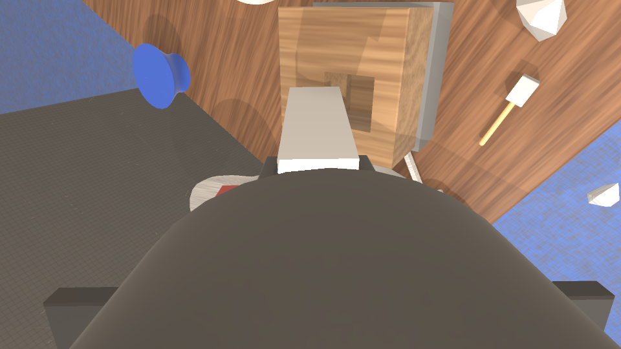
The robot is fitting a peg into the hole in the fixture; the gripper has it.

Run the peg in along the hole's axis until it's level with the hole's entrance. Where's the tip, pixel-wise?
[322, 107]

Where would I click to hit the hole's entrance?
[347, 102]

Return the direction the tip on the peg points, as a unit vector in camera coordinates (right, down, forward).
[0.00, -0.49, 0.87]

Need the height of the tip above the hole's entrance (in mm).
11.3

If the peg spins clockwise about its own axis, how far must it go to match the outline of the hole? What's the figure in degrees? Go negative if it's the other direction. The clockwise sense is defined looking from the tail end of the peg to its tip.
0

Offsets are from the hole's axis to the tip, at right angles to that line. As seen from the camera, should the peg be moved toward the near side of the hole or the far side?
near

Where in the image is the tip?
[314, 110]

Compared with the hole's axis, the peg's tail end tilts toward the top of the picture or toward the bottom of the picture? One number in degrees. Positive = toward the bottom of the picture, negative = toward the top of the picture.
18

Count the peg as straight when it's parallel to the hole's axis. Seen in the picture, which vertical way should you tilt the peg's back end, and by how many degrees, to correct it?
Up, 18°

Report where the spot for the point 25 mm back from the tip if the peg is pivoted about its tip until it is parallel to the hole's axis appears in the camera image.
[296, 118]

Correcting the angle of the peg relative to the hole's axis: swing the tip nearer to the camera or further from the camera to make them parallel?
nearer

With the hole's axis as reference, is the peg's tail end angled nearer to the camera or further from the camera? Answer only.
nearer

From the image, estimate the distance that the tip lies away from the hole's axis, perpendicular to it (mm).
23.2

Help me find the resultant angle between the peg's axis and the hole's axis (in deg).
33
